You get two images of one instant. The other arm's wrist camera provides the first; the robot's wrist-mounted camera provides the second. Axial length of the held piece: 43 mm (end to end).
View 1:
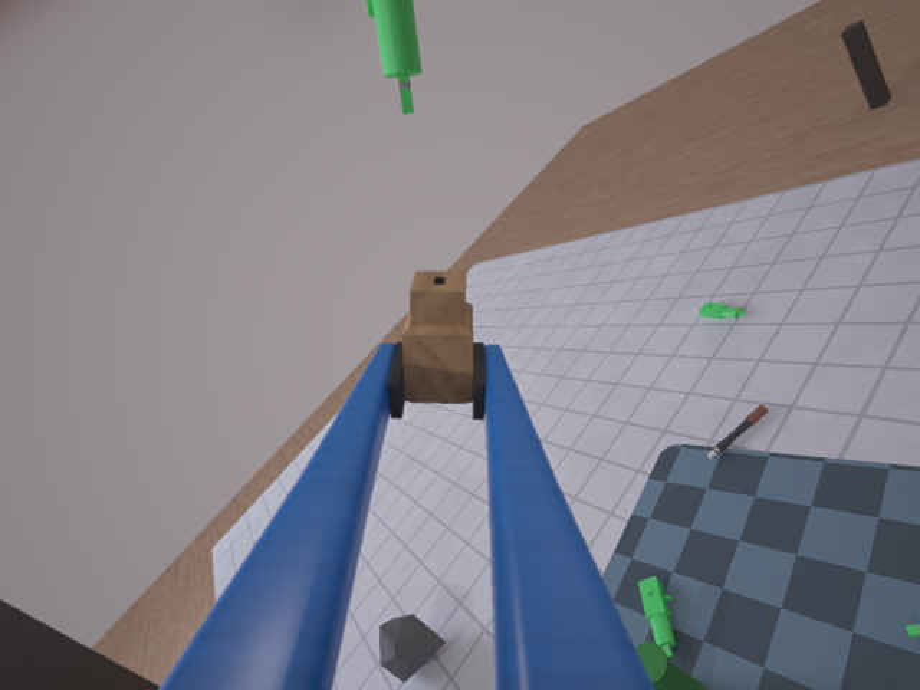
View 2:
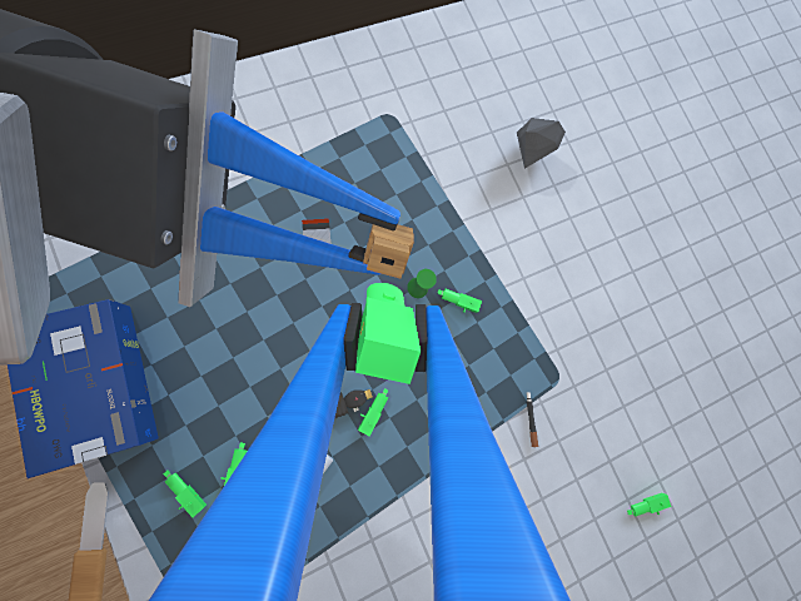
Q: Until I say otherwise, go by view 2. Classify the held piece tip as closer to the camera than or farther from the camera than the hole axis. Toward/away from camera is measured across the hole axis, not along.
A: closer
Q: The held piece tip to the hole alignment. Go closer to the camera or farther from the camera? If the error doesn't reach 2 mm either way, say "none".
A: farther
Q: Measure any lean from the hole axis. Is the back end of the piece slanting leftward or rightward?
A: It slants rightward.
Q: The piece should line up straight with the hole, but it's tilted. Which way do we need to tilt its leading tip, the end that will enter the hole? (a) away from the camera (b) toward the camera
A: b
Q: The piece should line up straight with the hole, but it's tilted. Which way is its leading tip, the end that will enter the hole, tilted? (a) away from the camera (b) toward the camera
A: a
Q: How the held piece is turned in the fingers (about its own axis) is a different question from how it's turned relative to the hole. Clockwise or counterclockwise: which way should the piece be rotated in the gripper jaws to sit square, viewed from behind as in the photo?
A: Counterclockwise
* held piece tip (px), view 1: (408, 113)
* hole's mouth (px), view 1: (439, 280)
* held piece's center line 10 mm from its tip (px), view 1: (399, 44)
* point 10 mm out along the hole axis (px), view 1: (438, 229)
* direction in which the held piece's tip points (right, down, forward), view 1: [0.11, 0.90, 0.41]
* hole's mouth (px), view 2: (387, 261)
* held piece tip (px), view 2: (384, 286)
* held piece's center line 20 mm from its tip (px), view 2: (386, 315)
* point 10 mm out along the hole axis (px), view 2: (386, 273)
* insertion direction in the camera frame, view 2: [0.00, -0.48, 0.88]
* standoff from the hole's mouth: 29.6 mm
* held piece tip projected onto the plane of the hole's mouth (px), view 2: (387, 248)
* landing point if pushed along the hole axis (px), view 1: (414, 282)
